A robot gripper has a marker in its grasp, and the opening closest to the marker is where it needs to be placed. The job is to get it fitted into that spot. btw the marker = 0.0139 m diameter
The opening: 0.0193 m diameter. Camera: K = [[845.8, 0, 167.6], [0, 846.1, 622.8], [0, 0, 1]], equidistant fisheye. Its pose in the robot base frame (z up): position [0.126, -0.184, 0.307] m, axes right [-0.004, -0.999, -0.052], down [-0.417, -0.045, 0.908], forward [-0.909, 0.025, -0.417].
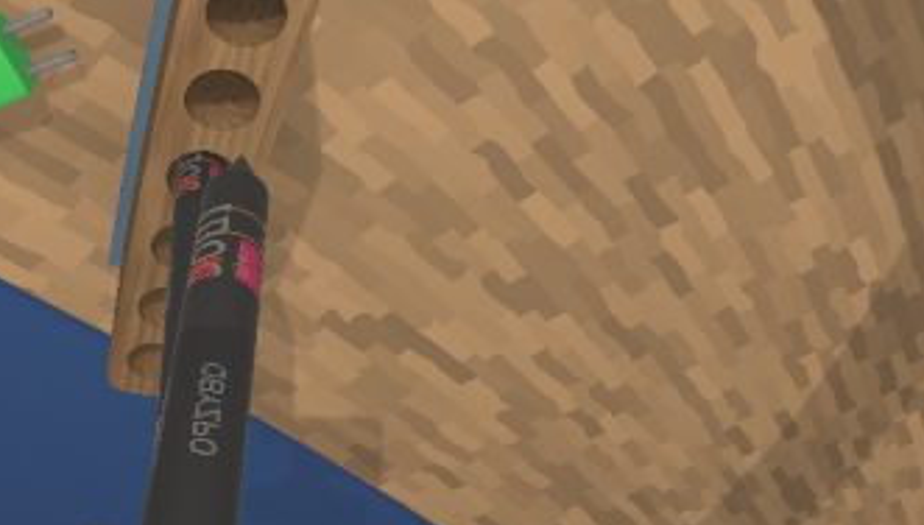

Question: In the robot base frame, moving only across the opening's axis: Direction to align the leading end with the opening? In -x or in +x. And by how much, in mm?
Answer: 0.0 mm
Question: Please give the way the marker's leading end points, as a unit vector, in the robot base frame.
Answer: [-0.08, -0.08, -0.99]
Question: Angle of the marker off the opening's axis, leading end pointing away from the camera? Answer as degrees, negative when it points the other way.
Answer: +5
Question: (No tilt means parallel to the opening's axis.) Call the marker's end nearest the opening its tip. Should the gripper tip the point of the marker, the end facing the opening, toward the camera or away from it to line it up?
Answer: Toward the camera
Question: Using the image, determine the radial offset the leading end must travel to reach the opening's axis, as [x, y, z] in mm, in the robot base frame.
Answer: [0.0, 4.6, 0.0]
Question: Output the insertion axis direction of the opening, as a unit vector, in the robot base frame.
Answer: [0.00, 0.00, -1.00]
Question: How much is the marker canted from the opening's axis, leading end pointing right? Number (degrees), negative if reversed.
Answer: +4
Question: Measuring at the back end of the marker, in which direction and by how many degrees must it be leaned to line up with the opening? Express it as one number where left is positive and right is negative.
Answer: -4°
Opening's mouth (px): [222, 100]
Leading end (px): [242, 157]
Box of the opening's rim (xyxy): [184, 69, 260, 131]
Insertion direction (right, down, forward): [0.05, -0.91, 0.42]
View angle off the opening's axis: 30°
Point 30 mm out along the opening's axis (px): [221, 163]
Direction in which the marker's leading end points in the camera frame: [0.13, -0.87, 0.48]
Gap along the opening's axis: 27.1 mm
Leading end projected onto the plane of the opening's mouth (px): [241, 101]
